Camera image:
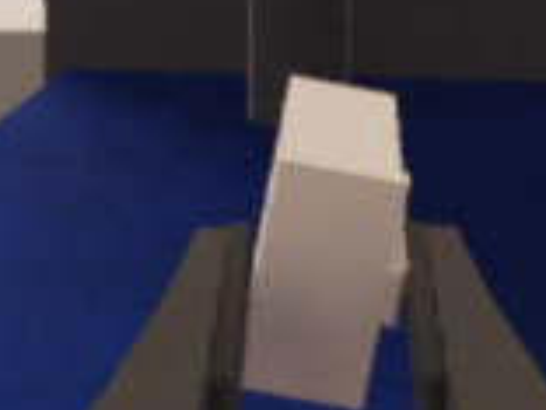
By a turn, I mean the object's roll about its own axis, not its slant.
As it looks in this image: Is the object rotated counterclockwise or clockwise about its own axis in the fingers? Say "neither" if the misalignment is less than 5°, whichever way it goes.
Clockwise
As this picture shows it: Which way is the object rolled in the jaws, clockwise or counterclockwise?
Clockwise
